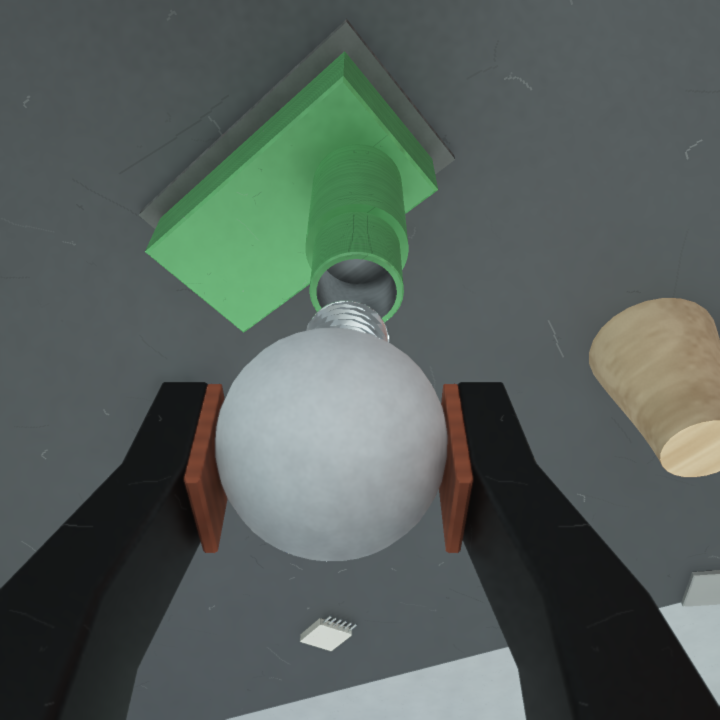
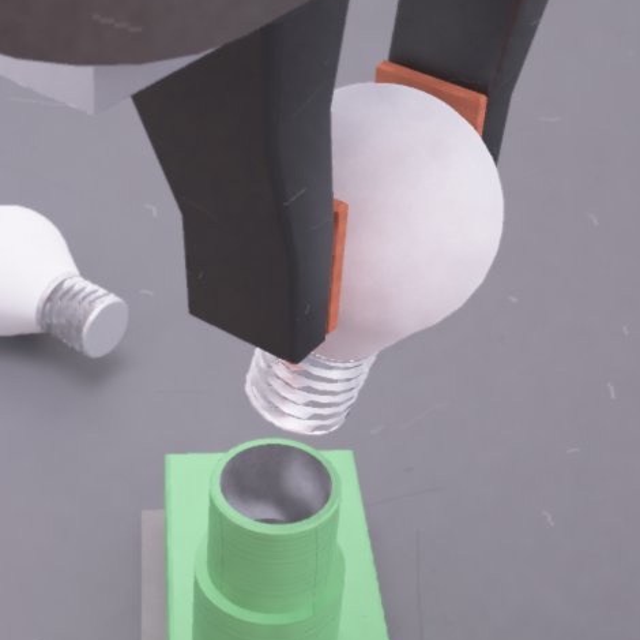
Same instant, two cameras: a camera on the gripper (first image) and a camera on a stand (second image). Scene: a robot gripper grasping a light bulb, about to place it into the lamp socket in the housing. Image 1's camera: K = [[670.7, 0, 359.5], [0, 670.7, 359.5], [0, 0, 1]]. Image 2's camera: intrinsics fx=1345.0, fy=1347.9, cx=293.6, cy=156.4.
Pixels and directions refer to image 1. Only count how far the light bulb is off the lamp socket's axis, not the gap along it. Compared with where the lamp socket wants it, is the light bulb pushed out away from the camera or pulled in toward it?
Pulled in

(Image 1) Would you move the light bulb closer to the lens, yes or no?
No

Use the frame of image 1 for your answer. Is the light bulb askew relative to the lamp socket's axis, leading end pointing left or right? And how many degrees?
3° right

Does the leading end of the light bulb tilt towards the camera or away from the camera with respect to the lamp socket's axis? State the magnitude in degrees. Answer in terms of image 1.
14° away

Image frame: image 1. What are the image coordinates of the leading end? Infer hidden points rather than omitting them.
(347, 337)

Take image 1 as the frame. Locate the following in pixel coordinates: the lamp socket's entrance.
(356, 293)

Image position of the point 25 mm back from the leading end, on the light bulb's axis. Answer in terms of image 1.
(338, 399)

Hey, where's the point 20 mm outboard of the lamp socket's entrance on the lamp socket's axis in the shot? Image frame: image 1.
(356, 351)

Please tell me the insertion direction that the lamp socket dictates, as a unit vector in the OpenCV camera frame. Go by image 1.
[0.00, -0.65, 0.76]

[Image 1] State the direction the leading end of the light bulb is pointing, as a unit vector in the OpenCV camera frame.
[0.04, -0.45, 0.89]

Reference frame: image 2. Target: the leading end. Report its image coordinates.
(296, 395)

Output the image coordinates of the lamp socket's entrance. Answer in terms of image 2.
(275, 482)

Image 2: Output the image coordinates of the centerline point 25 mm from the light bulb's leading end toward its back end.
(346, 277)

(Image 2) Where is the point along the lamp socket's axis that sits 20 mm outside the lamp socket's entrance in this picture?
(283, 384)

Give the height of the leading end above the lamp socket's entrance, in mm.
17

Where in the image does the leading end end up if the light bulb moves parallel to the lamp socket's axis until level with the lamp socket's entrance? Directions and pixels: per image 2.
(290, 480)

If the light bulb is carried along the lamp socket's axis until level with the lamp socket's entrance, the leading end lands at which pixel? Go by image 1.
(348, 287)
